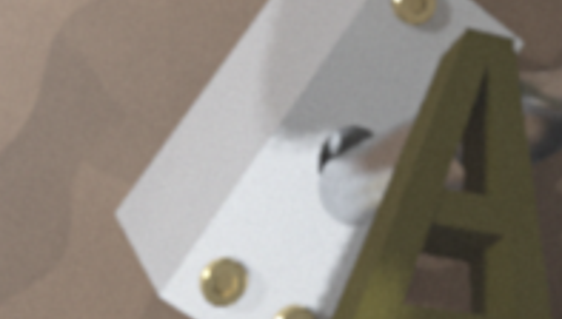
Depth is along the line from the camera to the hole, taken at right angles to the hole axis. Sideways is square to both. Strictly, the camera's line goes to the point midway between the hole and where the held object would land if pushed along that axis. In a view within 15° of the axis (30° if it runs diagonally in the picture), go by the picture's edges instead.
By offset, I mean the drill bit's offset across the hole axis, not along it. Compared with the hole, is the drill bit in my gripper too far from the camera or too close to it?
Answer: It's too close to the camera.
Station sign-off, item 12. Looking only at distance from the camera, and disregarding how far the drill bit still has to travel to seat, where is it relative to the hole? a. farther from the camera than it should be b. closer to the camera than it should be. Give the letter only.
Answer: b
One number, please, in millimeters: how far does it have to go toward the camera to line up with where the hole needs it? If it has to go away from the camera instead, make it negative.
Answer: -0.6 mm
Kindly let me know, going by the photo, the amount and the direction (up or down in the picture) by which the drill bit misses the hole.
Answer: Down, 3.3 mm
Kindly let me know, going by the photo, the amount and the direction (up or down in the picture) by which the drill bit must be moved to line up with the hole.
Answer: Up, 3.3 mm
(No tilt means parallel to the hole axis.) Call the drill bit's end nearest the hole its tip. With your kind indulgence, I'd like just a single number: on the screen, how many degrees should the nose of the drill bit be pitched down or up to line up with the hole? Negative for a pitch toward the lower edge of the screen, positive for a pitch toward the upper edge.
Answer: +19.0°
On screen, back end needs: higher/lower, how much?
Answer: Lower, 19.0°
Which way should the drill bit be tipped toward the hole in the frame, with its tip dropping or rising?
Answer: rising
